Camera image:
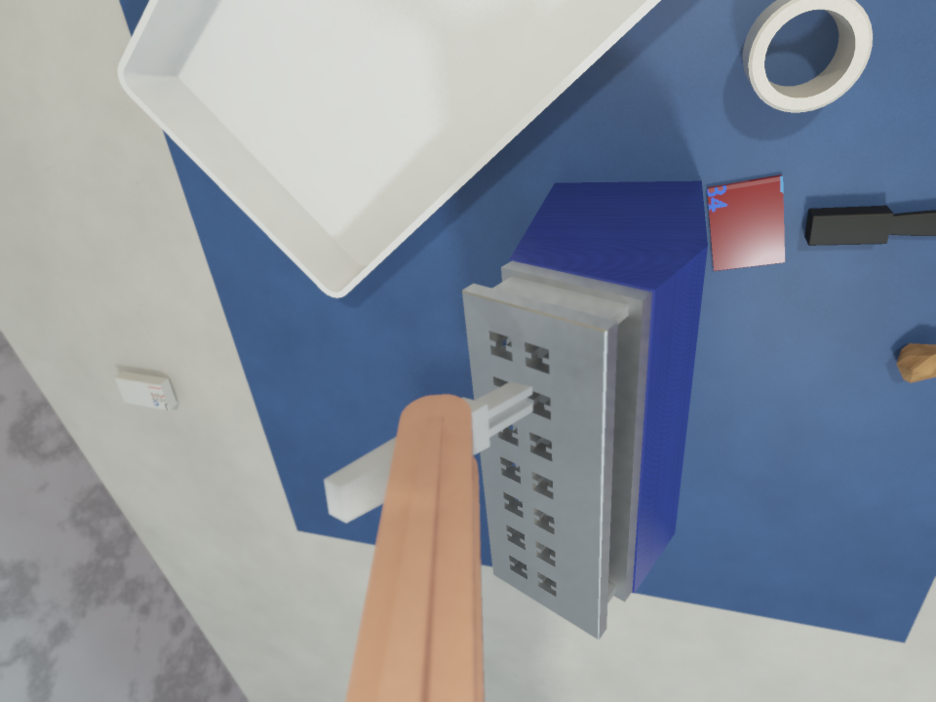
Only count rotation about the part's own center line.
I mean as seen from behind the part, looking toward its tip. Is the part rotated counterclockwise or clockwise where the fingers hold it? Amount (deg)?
Counterclockwise, 7°
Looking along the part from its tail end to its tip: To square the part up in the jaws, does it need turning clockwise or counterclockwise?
Clockwise
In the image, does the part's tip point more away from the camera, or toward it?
Away
